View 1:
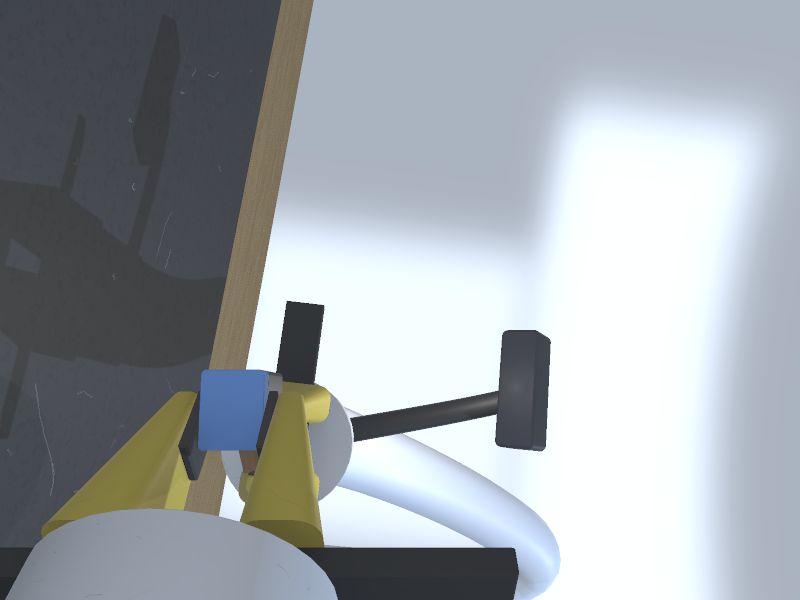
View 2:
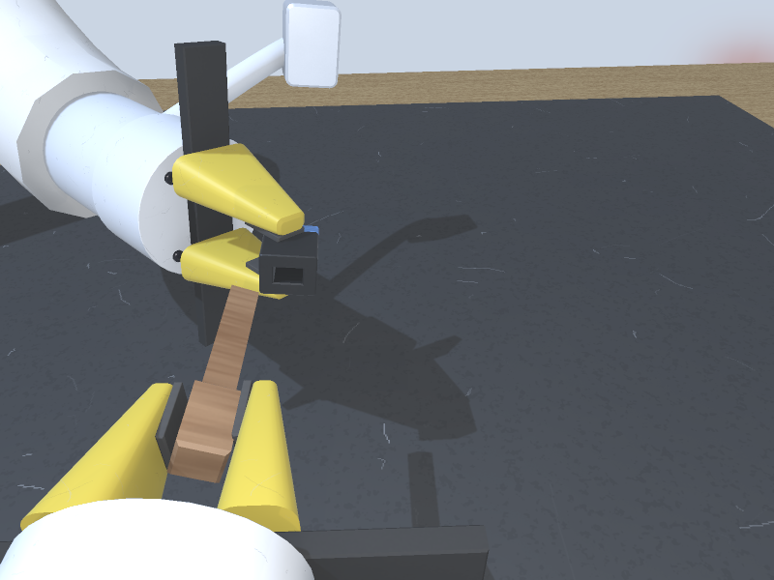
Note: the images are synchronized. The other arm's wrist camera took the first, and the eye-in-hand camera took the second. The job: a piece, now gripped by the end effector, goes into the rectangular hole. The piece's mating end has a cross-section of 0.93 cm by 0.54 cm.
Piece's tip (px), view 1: (249,455)
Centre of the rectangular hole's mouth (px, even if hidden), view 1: (254,408)
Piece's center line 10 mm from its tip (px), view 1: (255,453)
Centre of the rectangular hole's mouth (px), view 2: (288,276)
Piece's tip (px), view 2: (243,294)
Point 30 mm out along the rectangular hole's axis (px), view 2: (281,327)
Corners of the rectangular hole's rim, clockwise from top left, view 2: (273,267), (302,269), (302,284), (273,282)
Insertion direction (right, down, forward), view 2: [-0.08, -0.54, 0.84]
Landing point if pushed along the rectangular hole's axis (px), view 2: (246,281)
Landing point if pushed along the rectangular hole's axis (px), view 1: (241,458)

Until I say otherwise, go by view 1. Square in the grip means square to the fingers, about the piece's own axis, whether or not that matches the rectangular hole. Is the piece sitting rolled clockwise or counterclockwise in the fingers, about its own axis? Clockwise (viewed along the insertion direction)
Clockwise

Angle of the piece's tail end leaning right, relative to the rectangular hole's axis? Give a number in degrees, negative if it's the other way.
-3

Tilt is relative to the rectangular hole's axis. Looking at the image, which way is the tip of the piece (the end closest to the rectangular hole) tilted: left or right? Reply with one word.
right

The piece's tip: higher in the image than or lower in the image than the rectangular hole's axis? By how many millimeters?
Lower, 14.2 mm

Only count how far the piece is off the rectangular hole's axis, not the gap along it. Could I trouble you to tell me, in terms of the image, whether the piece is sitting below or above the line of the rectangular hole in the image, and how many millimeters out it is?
Below, 14.2 mm

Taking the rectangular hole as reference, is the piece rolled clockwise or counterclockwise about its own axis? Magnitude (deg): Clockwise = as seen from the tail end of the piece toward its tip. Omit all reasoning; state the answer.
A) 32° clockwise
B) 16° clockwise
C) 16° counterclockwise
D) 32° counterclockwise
B

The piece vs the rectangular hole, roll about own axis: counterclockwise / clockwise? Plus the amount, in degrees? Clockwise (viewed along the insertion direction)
Clockwise, 16°

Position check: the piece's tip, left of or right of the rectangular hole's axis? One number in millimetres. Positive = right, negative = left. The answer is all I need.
-2.9

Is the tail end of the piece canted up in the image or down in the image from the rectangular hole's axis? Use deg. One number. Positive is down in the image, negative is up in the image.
2

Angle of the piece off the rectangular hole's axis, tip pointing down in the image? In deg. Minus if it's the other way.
-2
